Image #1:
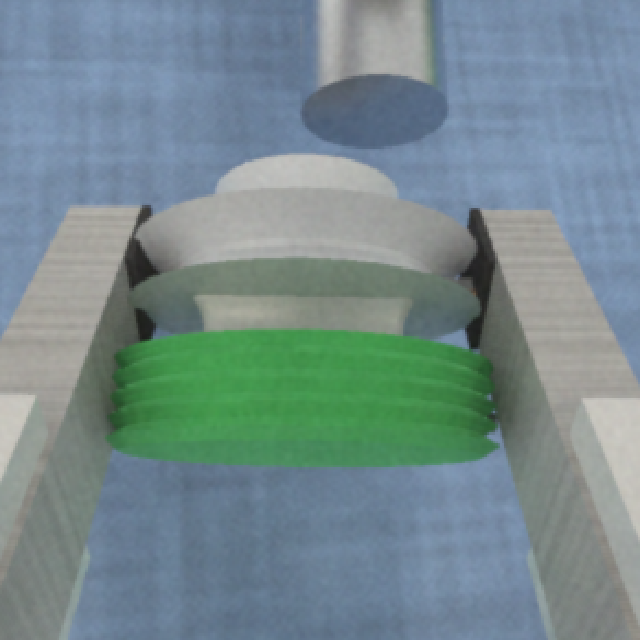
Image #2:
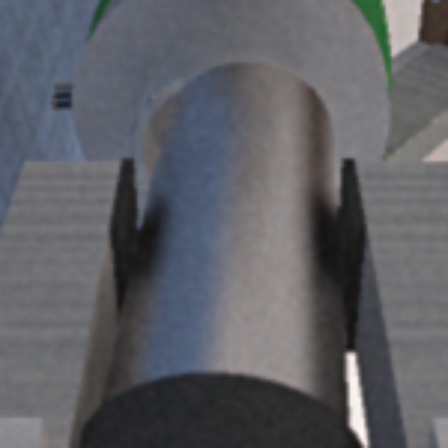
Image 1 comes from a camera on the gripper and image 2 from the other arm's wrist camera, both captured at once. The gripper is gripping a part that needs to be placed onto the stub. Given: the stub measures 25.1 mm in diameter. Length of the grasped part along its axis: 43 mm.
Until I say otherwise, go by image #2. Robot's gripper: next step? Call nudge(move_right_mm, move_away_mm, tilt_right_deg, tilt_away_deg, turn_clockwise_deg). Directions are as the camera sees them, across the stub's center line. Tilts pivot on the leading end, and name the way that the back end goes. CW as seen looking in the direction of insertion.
nudge(3.6, -11.8, -2, -1, 0)
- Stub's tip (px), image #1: (374, 115)
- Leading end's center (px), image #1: (306, 196)
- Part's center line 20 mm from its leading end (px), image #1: (304, 309)
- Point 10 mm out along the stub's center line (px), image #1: (375, 168)
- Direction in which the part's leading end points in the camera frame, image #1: [0.02, -0.94, 0.34]
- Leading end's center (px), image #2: (223, 156)
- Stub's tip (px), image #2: (247, 139)
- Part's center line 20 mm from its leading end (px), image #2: (233, 99)
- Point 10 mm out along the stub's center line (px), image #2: (250, 105)
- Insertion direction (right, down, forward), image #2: [-0.05, 0.59, -0.81]
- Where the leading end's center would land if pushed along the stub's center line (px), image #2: (217, 202)
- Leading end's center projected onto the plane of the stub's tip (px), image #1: (307, 127)

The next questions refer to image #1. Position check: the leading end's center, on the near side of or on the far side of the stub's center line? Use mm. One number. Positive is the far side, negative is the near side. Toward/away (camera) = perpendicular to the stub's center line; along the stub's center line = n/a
+4

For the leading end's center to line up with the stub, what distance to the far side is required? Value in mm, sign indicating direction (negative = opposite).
-4
